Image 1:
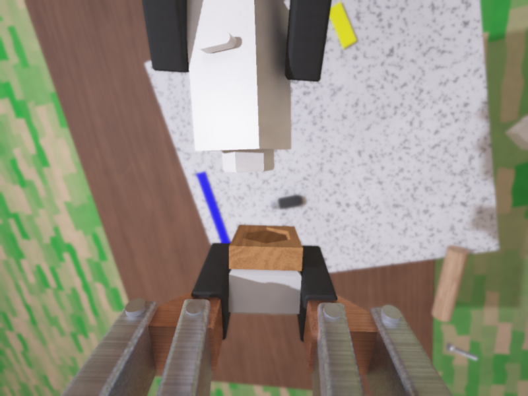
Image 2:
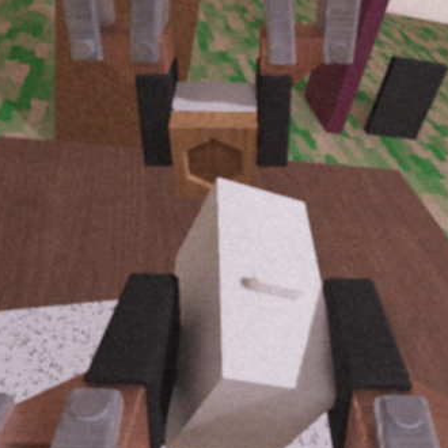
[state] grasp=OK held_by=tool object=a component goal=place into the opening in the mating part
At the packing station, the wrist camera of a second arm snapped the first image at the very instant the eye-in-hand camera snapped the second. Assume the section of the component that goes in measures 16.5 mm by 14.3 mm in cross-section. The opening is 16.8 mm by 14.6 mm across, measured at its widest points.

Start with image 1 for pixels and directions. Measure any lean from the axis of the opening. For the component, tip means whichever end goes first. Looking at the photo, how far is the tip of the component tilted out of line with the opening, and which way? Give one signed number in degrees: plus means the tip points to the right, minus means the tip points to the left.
3°

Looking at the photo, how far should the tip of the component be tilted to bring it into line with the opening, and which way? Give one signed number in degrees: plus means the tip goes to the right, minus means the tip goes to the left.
-3°

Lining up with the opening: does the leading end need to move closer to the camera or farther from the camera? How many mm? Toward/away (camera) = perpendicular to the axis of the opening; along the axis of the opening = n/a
farther, 5.0 mm

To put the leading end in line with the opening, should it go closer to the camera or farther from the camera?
farther

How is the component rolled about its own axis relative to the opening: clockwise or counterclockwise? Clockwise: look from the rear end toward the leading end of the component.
clockwise

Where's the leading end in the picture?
[249, 170]

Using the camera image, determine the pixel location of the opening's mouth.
[266, 234]

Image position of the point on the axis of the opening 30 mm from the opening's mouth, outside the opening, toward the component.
[269, 149]

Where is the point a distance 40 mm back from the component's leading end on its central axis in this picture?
[243, 34]

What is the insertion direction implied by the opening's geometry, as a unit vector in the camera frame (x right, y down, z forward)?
[-0.03, 0.99, 0.16]

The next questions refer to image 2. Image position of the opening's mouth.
[214, 165]

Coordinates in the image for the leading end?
[236, 210]

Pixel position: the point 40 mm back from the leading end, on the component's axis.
[246, 368]

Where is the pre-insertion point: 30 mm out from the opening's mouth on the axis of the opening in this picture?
[209, 249]

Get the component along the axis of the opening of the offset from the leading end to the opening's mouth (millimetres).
22.8 mm

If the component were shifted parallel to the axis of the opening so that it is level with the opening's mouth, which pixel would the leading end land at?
[237, 150]

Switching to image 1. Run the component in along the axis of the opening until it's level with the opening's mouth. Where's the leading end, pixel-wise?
[247, 238]

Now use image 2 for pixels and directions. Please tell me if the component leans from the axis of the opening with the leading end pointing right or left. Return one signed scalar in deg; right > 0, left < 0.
-3

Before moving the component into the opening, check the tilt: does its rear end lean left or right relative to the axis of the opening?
right
